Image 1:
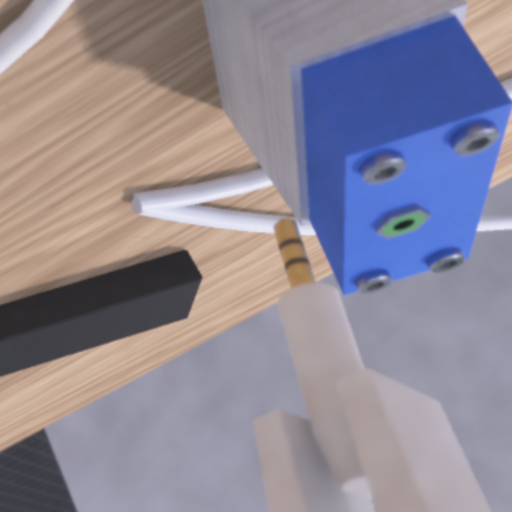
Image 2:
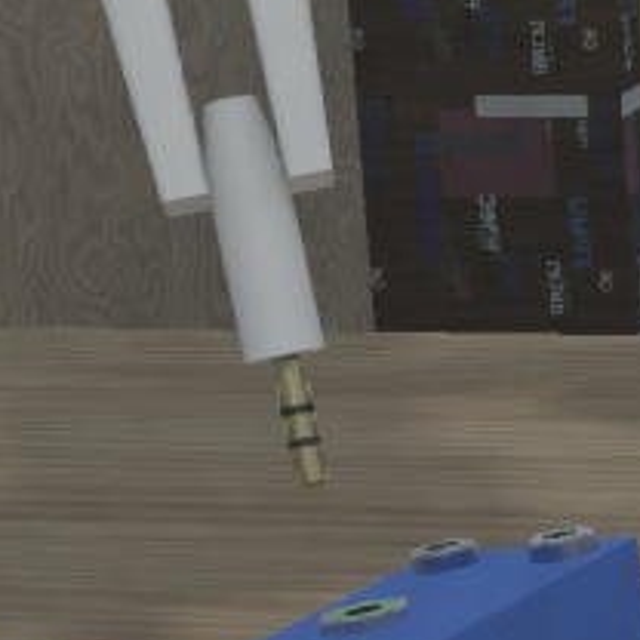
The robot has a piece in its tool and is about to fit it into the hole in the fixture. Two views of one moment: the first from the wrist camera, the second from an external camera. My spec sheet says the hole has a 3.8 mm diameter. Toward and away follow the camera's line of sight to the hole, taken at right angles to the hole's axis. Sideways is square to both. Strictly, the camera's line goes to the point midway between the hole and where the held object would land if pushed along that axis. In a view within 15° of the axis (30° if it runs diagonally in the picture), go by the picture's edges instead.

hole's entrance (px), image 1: x=403, y=224
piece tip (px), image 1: x=284, y=223
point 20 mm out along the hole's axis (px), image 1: x=456, y=325
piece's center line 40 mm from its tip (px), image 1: x=362, y=474
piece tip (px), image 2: x=314, y=487
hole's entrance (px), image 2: x=363, y=610
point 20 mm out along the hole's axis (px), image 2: x=318, y=411
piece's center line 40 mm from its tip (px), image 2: x=232, y=113
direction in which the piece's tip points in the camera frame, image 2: [0.21, 0.98, 0.04]
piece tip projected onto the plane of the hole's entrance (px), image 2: x=328, y=551
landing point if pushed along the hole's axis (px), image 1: x=267, y=185

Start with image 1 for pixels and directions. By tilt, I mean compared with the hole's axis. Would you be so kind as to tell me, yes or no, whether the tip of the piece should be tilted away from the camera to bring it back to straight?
No

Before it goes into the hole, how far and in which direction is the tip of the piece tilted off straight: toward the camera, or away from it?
10.9° away from the camera

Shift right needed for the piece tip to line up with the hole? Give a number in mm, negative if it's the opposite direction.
+17

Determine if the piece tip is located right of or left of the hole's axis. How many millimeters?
left, 17 mm

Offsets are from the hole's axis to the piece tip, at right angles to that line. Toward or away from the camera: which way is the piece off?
Toward the camera

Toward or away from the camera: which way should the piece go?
Away from the camera

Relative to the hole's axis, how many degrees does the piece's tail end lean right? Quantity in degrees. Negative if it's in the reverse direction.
-4.3

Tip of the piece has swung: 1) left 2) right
2

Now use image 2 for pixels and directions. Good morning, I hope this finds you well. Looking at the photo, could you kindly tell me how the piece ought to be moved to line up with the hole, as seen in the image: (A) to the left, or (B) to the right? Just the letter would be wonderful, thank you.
B

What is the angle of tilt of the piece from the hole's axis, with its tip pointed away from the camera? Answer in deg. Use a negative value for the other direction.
-11.7

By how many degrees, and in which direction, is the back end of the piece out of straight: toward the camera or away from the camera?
11.7°, away from the camera
